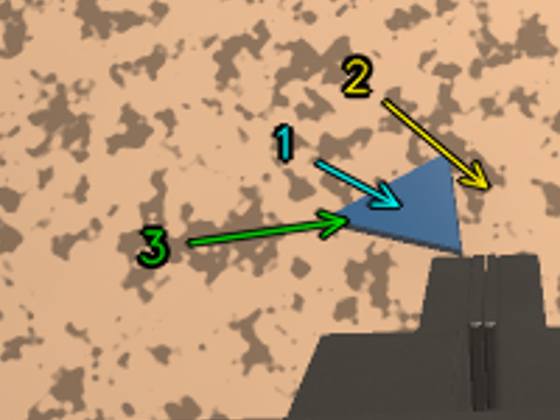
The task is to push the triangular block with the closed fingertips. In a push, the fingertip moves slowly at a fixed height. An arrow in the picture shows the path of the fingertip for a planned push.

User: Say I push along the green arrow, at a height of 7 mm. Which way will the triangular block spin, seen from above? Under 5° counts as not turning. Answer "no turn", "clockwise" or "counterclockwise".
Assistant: no turn
